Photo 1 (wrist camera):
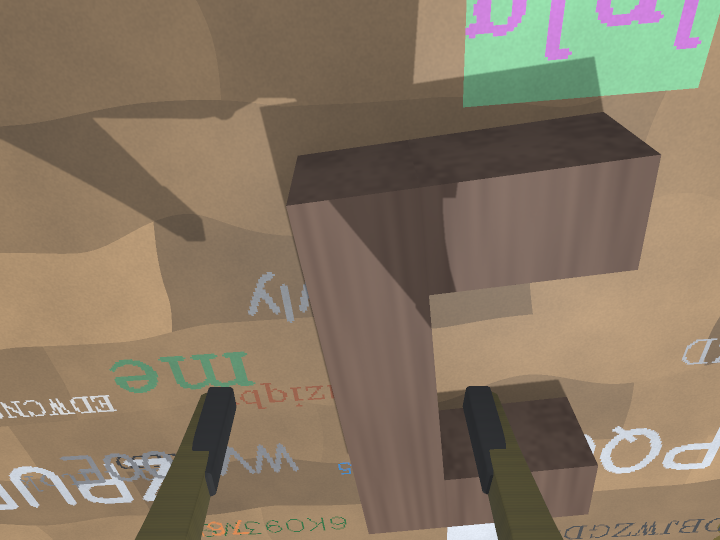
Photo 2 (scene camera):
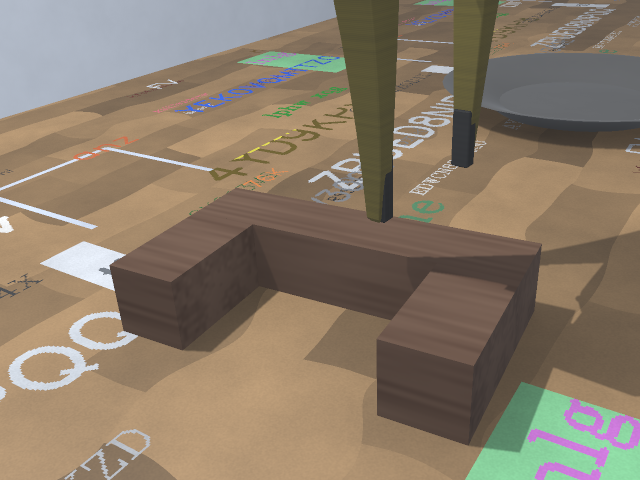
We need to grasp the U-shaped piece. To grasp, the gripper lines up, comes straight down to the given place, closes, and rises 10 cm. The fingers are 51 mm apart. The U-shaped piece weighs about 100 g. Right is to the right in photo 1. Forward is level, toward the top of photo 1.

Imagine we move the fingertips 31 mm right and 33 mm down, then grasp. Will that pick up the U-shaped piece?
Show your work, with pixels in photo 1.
Open fingertips: [371, 301] and [554, 301]
Their height above the table: 10 mm
Way in: a finger hits the U-shaped piece at [371, 333].
Answer: No

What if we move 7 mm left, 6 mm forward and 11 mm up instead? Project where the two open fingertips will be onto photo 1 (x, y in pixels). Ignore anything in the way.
[186, 421] and [444, 420]

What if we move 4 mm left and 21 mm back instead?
[231, 455] and [438, 454]

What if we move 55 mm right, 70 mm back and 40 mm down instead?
[431, 441] and [569, 440]
